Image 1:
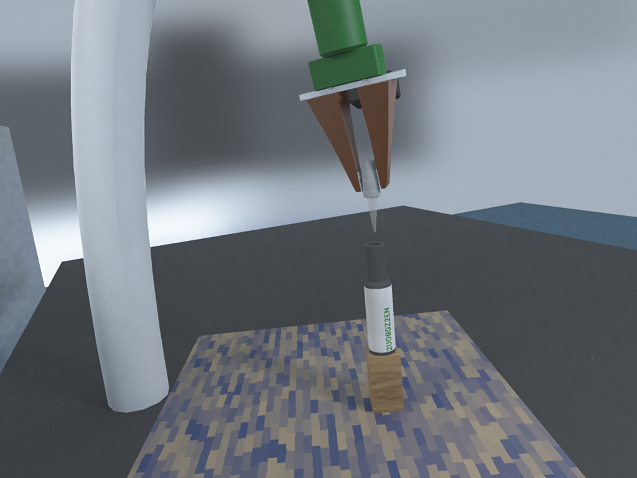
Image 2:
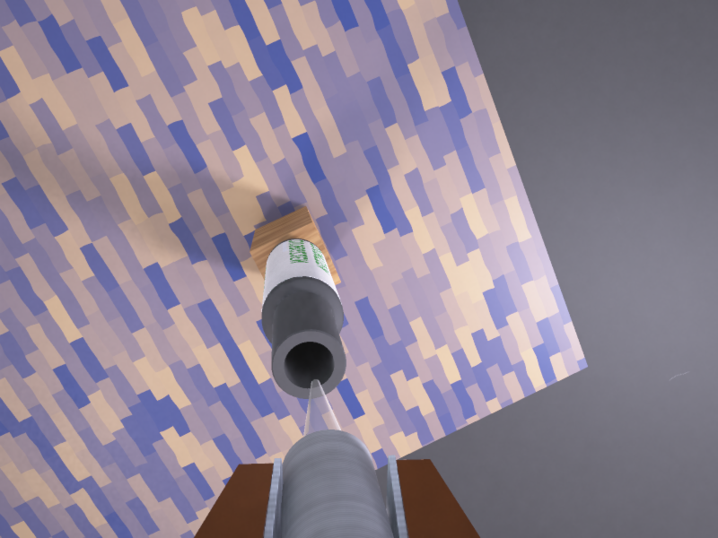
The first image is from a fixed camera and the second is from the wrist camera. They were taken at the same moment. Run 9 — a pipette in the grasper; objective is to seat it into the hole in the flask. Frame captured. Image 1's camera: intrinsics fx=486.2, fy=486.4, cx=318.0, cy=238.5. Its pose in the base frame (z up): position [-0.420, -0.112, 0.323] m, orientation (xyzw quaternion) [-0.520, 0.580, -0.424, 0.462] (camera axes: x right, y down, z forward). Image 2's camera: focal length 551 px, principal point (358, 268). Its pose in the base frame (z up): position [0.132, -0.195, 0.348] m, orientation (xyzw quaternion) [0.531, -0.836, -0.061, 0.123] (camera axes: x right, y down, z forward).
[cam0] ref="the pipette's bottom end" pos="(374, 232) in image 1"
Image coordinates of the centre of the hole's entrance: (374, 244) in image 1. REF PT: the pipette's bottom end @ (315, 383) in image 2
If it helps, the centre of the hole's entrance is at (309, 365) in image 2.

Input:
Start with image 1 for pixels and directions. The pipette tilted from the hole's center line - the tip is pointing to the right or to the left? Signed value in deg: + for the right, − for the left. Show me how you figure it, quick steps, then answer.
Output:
Tip at (374, 232)
50 mm back along its center line: (371, 184)
If it were straight, that would be at (371, 184)
The difference has a component of 0.2 px to the left
At about 0.99 px/mm, that's 0.2 / 0.99 = 0.2 mm
Its back end leans asin(0.2 / 50) = 0° that way
So: 0
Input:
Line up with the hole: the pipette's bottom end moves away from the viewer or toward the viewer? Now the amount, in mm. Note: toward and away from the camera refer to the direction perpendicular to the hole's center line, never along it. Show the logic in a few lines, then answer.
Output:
Image 1: tip at (374, 232), hole at (374, 244)
Image 2: tip at (315, 383), hole at (309, 365)
Let g be the gap along the axis, d the offset away from image 1's camera, and s the offset to the right in image 1
s ≈ 1.0 mm
In image 1 it looks 12.4 mm out along the axis: 0.97 g + 0.23 d = 12.4
In image 2 it looks 4.7 mm out along the axis: 0.4 g - 0.9 d - 0.17 s = 4.7
Solving: g = 12.7 mm, d = 0.2 mm
So: Toward, 0.2 mm
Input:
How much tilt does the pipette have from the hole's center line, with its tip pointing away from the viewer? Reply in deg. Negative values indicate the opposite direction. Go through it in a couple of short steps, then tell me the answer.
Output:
If it were straight, the pipette would be seen about 78° from end-on
It's seen about 78° from end-on
Its back end leans 78 - 78 = 0°
So: 0
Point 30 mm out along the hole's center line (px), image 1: (372, 215)
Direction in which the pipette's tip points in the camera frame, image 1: [0.10, 0.97, 0.22]
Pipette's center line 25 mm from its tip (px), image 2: (322, 434)
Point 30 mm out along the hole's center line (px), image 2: (316, 418)
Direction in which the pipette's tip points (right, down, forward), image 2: [-0.14, -0.24, 0.96]
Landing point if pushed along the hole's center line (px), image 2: (312, 363)
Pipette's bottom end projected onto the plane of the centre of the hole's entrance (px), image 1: (375, 244)
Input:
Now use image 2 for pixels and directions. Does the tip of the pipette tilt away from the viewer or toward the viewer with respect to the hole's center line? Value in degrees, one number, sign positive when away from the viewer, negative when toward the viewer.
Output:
0
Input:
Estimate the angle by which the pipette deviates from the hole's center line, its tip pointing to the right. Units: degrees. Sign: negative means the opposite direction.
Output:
0
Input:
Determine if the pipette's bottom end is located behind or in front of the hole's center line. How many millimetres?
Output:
In front, 0.4 mm
